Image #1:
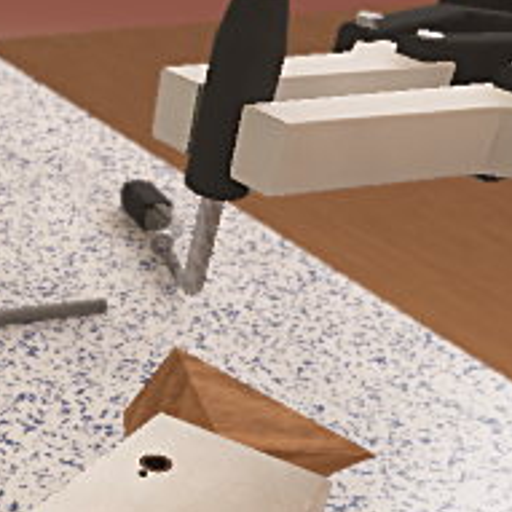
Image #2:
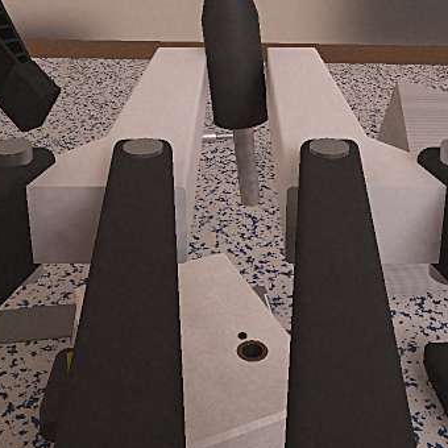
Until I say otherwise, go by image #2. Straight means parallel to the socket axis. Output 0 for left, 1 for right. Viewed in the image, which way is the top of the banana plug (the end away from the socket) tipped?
0
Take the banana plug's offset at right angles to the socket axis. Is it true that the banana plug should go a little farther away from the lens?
Yes
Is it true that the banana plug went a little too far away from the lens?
No
